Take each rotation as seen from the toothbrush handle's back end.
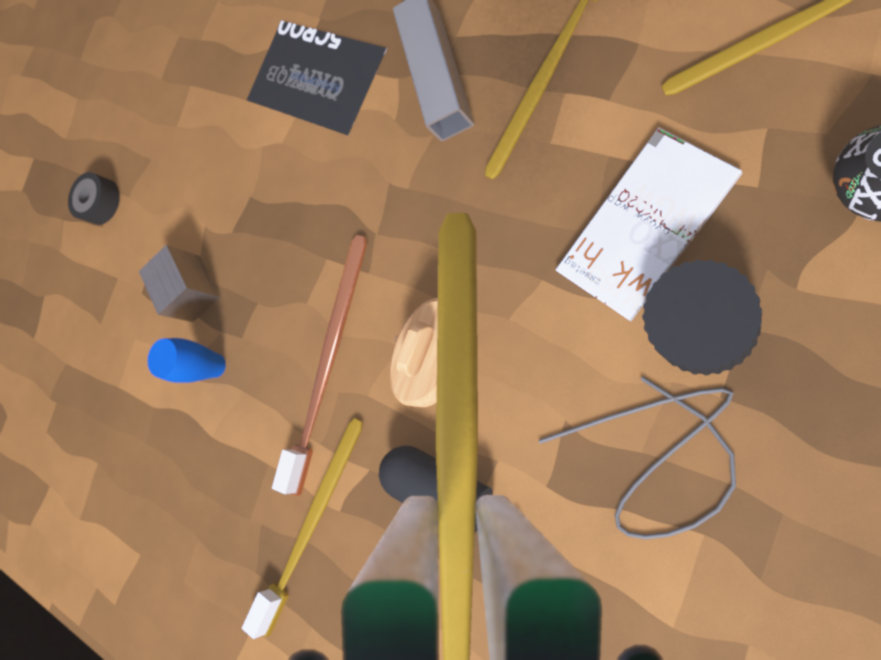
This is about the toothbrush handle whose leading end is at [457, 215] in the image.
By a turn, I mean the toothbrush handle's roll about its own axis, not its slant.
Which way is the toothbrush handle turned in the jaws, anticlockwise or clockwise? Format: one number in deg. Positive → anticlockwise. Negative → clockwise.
+5.2
